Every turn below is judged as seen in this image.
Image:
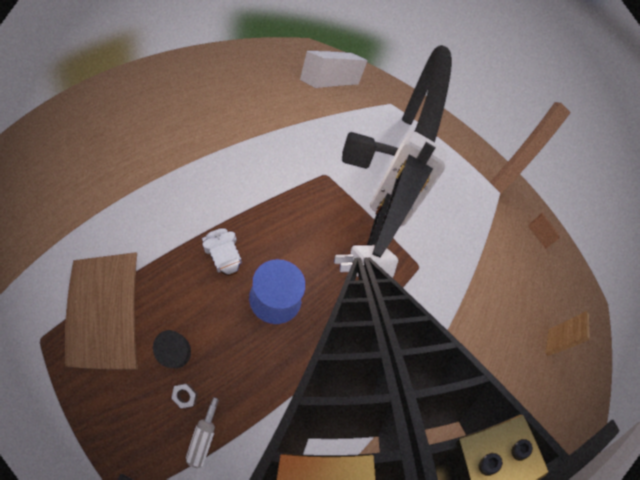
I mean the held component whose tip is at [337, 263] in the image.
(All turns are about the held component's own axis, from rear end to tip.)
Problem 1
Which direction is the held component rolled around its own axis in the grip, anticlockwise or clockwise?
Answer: Anticlockwise
